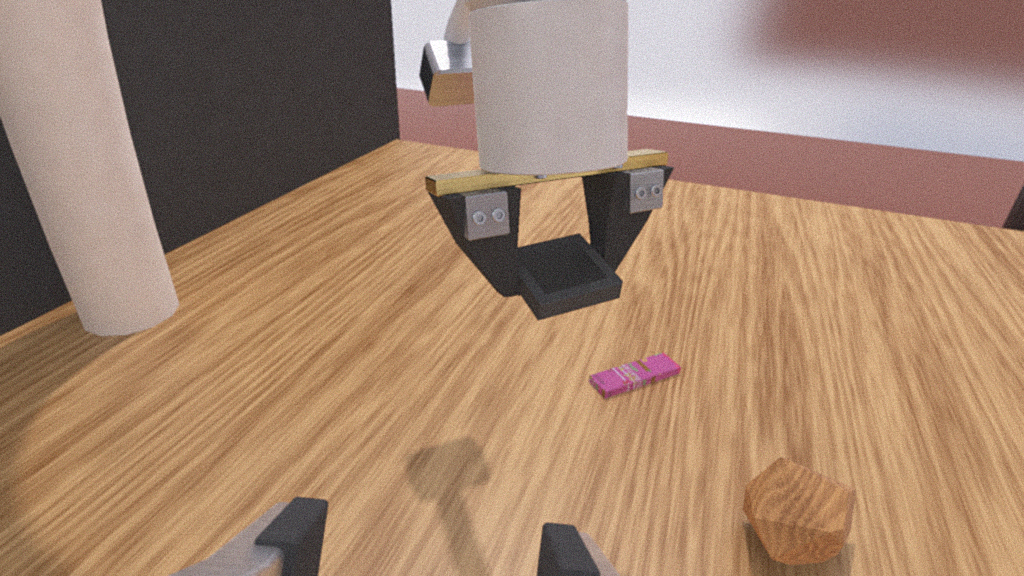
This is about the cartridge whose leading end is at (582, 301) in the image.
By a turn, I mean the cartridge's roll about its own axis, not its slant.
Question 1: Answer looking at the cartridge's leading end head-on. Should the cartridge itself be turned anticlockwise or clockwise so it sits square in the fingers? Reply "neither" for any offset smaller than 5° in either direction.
neither

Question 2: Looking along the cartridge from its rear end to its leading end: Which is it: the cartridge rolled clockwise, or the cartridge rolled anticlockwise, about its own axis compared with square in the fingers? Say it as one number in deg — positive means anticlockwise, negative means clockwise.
-3

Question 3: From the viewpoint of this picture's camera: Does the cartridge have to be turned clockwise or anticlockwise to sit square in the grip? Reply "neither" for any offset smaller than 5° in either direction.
neither

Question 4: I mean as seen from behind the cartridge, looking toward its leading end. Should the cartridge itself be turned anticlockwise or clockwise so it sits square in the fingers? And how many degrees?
Anticlockwise, 3°
